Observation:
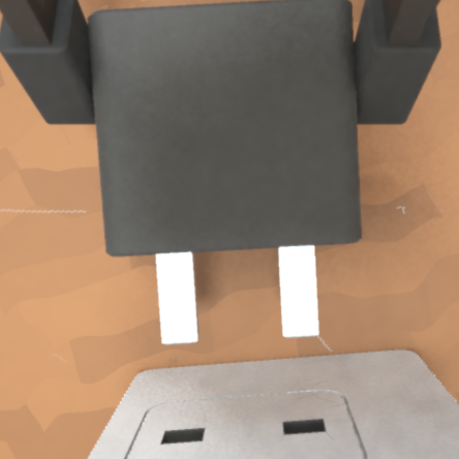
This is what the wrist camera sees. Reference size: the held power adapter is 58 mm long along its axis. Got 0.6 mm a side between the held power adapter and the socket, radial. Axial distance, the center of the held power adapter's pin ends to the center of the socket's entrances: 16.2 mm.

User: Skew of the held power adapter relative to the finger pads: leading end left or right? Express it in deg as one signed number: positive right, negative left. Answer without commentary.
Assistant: 3
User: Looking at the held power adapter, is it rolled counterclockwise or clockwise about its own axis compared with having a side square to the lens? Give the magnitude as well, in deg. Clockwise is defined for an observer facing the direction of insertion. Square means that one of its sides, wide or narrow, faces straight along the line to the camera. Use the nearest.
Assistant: 2° clockwise
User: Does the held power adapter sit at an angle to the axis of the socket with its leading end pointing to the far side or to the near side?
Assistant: near side
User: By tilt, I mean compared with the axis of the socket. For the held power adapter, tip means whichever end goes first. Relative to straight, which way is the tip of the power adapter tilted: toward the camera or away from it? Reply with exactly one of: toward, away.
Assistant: toward
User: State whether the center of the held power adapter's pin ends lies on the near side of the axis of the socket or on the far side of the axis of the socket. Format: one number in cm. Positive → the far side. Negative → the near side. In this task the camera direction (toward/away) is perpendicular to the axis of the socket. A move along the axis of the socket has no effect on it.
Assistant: 0.4
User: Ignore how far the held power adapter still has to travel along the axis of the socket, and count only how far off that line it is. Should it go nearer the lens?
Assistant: Yes
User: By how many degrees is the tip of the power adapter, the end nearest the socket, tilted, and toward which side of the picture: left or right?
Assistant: 2° to the left
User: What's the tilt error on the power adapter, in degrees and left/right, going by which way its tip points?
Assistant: 2° left
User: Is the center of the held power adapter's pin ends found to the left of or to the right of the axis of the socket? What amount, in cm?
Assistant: 0.1 cm right
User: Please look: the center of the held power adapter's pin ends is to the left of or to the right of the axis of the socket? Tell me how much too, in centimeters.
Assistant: 0.1 cm right
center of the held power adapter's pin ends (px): (240, 338)
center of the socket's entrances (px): (243, 431)
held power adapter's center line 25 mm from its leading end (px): (232, 203)
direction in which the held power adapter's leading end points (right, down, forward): [0.06, 1.00, 0.08]
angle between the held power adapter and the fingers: 65°
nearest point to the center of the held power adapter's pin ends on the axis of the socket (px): (235, 344)
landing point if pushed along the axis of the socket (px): (248, 421)
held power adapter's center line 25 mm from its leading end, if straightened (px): (228, 203)
